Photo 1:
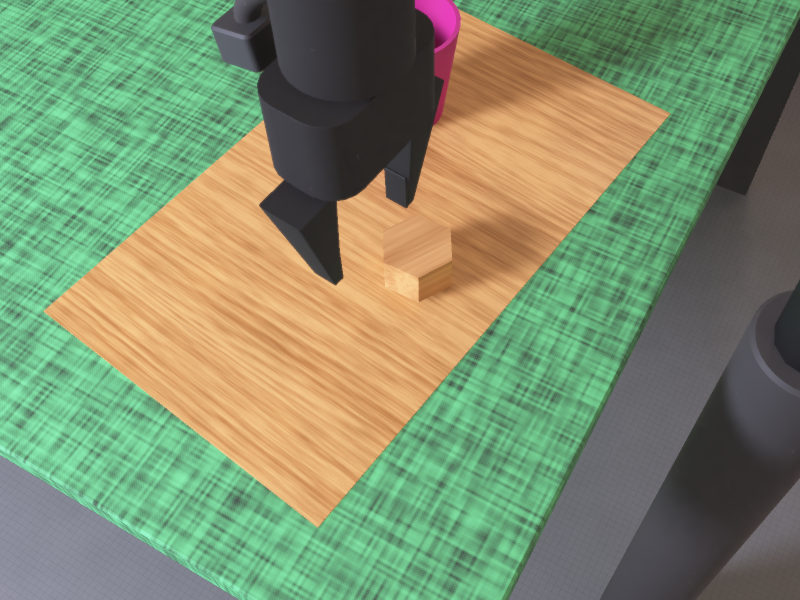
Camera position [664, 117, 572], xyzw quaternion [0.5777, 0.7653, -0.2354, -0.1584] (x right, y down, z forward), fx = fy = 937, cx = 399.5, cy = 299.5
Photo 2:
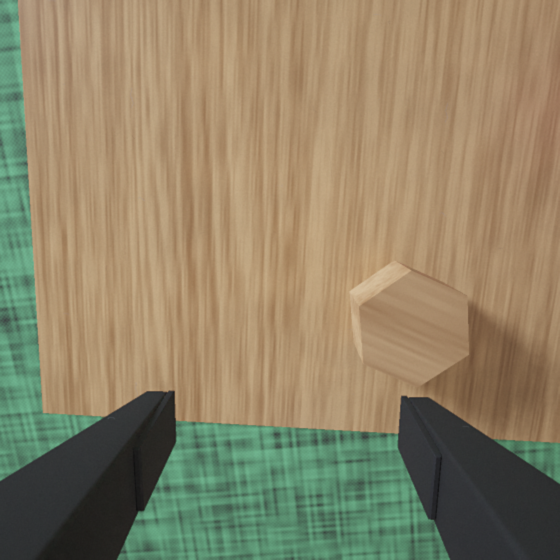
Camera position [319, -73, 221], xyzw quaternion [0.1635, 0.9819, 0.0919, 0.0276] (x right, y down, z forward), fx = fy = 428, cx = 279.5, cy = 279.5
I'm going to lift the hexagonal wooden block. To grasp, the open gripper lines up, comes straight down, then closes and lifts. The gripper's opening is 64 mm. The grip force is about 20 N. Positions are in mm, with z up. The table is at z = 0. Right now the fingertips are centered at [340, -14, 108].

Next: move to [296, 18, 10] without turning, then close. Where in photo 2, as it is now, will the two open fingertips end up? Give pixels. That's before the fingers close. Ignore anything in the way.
[327, 351] and [451, 354]

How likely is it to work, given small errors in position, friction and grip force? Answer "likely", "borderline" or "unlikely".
borderline
